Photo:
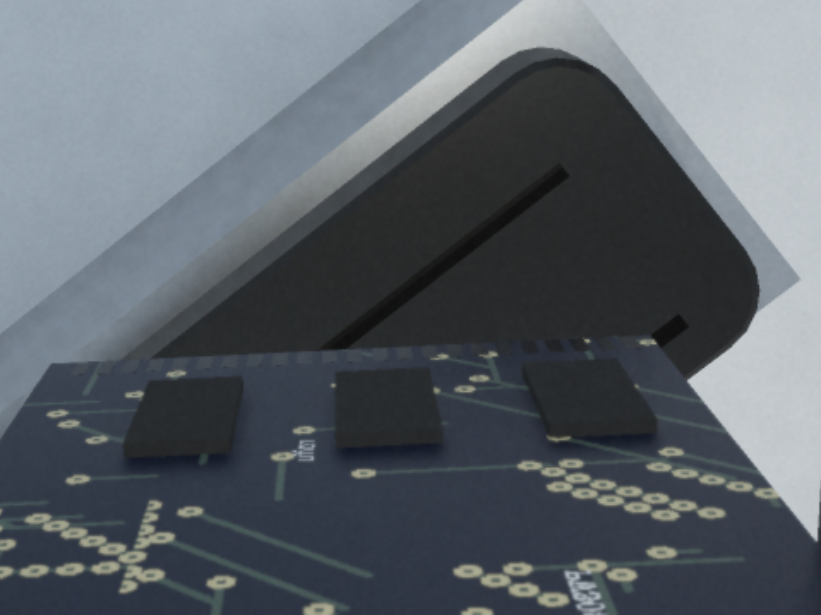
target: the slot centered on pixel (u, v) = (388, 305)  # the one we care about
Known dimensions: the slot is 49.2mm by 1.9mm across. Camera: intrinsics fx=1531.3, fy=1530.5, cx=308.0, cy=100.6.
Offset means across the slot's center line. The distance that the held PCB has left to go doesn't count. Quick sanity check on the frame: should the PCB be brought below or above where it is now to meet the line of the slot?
Below

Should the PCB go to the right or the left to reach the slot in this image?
The right

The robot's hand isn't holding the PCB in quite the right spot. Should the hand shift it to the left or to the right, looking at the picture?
It should shift it to the right.

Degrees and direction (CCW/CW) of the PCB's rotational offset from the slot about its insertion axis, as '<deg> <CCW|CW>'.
36 CW

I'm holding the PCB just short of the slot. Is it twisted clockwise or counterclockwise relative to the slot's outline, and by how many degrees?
Clockwise, 36 degrees.

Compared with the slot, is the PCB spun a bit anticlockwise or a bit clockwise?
clockwise
